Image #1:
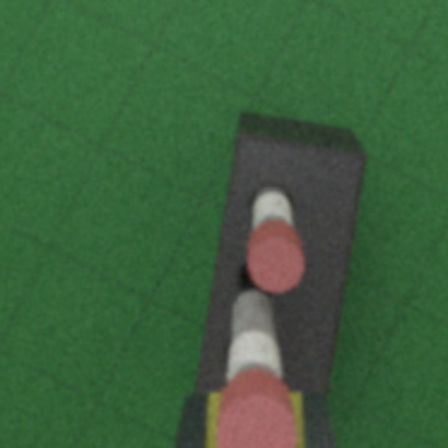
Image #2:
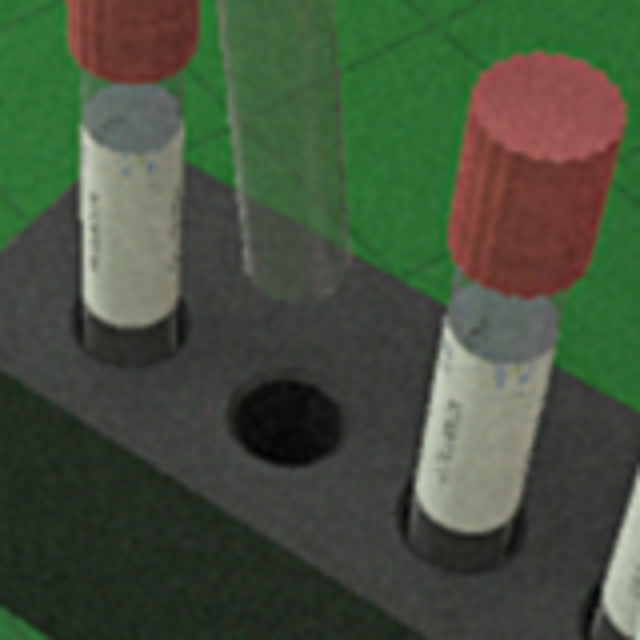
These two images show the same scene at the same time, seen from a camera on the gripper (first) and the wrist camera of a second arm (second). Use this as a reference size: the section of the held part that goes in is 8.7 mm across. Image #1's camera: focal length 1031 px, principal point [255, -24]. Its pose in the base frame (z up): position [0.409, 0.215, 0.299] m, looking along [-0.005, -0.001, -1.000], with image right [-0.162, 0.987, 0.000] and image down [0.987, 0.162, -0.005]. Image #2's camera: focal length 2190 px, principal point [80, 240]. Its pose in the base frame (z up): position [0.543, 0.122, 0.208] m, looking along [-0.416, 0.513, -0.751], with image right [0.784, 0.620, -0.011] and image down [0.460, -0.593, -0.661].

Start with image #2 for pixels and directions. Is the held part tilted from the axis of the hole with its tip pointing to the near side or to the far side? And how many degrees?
3° to the near side

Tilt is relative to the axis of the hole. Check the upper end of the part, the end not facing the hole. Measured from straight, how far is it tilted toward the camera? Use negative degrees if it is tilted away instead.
-3°

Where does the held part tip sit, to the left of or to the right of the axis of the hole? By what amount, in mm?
0.5 mm left

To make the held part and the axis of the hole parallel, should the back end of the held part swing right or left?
Right

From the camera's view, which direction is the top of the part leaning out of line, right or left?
Left

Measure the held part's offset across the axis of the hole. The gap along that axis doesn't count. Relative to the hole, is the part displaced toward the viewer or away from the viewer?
Toward the viewer

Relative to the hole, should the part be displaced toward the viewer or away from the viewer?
Away from the viewer
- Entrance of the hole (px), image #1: [259, 280]
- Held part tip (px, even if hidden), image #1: [252, 310]
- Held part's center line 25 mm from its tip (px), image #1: [253, 332]
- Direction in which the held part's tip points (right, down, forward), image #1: [-0.01, 0.14, 0.99]
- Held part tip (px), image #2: [298, 268]
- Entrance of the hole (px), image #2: [289, 417]
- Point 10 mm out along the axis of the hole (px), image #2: [296, 349]
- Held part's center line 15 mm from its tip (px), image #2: [287, 135]
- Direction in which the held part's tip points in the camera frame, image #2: [0.13, 0.71, 0.69]
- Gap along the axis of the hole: 22.8 mm
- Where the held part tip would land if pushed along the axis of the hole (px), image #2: [282, 430]
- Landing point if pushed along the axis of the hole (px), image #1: [252, 280]
